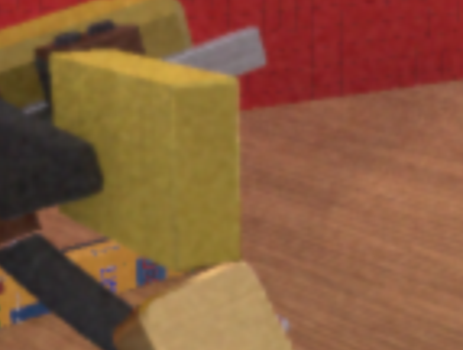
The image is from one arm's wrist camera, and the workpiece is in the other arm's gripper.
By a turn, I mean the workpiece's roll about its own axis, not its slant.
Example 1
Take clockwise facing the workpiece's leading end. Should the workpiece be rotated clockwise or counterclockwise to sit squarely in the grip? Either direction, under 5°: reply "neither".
Counterclockwise

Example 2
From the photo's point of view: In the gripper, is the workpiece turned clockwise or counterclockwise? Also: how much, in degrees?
12° clockwise

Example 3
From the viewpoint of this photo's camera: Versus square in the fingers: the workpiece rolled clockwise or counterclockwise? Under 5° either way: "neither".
Clockwise
